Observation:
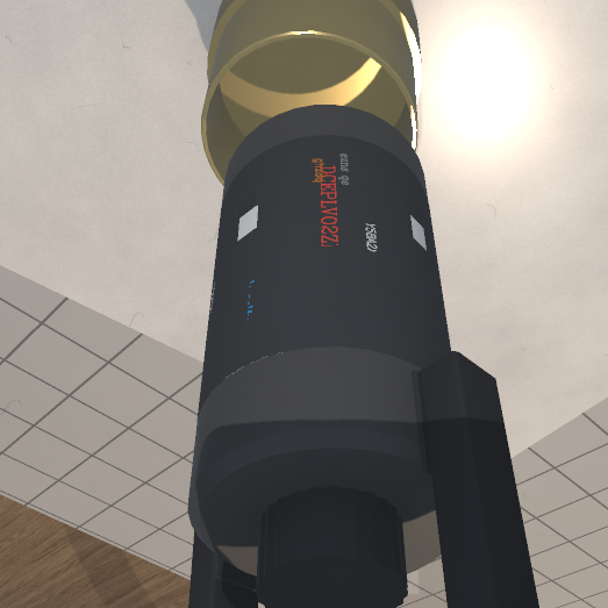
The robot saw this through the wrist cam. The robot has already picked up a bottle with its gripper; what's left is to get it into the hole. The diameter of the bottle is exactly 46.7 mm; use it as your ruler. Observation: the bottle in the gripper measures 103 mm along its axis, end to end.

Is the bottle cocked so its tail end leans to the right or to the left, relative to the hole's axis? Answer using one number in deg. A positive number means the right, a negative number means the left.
3

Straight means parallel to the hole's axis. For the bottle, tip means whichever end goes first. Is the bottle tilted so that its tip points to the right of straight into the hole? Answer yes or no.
no

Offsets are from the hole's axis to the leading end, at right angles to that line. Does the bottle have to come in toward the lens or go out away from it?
in

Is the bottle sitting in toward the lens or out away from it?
out

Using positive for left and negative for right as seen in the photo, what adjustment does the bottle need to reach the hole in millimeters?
+4.5 mm

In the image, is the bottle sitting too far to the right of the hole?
Yes
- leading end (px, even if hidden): (324, 192)
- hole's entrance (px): (309, 140)
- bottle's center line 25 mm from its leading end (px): (325, 262)
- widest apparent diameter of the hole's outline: 207 px
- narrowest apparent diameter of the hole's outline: 185 px
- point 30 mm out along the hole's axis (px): (302, 216)
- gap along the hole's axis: 15.3 mm
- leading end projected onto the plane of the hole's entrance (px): (326, 155)
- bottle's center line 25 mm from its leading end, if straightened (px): (320, 262)
